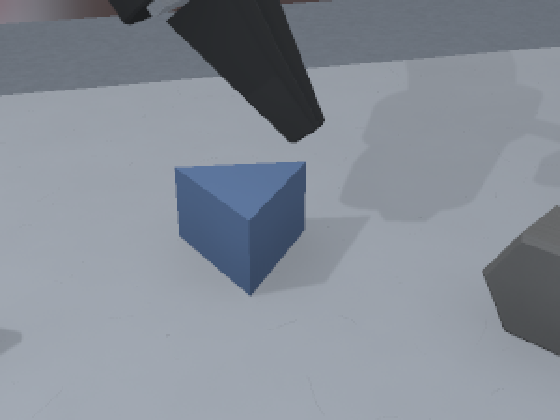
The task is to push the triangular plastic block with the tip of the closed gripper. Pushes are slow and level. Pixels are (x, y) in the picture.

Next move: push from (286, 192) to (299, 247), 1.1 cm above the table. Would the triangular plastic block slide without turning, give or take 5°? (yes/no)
no
